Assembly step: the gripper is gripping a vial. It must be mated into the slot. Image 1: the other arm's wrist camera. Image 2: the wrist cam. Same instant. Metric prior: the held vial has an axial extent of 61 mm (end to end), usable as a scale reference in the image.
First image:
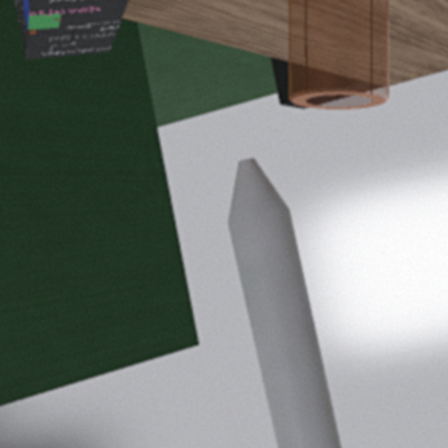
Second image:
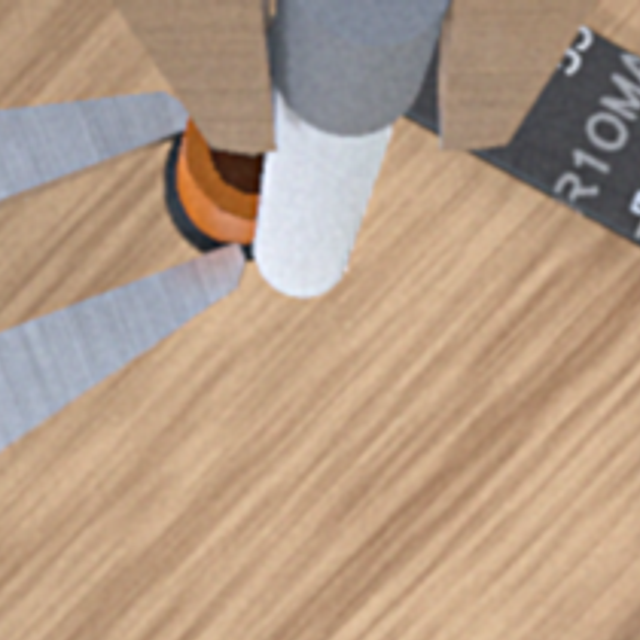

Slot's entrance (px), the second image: (255, 145)
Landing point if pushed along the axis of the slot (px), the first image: (246, 99)

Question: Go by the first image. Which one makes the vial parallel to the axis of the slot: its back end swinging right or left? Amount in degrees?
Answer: Left, 12.0 degrees

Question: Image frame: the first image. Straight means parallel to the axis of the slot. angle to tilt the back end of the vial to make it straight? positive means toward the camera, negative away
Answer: +2.9°

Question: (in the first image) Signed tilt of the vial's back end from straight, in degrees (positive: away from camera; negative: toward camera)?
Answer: +2.9°
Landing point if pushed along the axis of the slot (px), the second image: (289, 277)
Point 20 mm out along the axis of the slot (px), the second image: (270, 113)
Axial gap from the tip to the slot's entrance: 7.6 mm

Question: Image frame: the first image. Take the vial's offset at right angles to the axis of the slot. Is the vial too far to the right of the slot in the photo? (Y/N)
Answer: N

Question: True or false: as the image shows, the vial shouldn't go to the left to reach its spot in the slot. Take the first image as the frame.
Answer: True
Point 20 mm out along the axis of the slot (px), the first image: (340, 256)
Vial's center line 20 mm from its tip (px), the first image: (280, 312)
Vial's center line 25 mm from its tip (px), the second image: (318, 178)
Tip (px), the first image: (246, 159)
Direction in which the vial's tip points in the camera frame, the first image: [-0.21, -0.98, -0.04]
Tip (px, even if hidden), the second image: (296, 273)
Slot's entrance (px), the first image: (339, 101)
